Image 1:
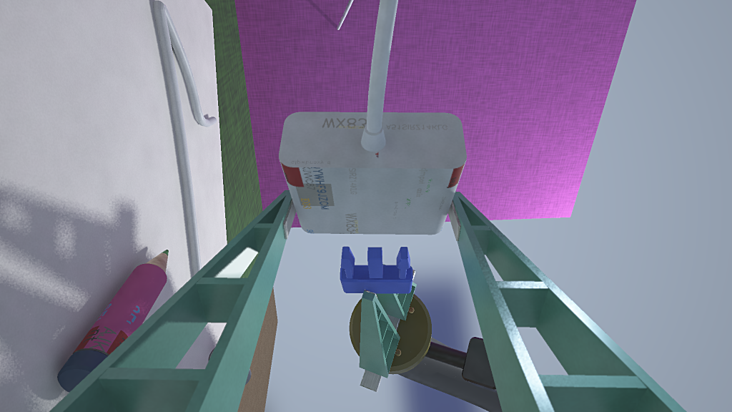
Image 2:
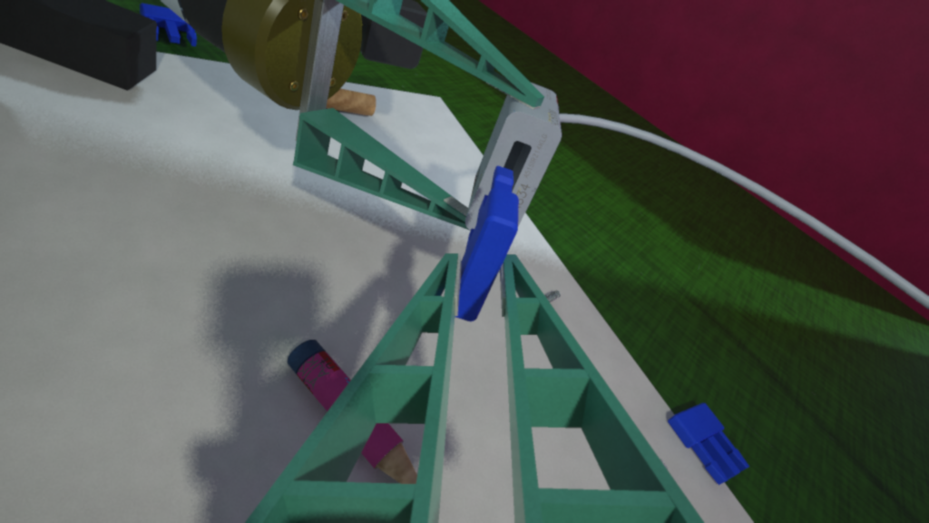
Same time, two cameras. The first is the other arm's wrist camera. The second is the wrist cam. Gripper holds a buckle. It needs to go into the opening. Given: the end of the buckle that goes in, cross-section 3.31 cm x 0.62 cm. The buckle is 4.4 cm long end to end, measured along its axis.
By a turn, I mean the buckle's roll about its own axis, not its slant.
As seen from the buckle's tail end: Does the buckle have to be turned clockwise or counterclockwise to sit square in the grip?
counterclockwise

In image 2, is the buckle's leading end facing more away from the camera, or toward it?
away
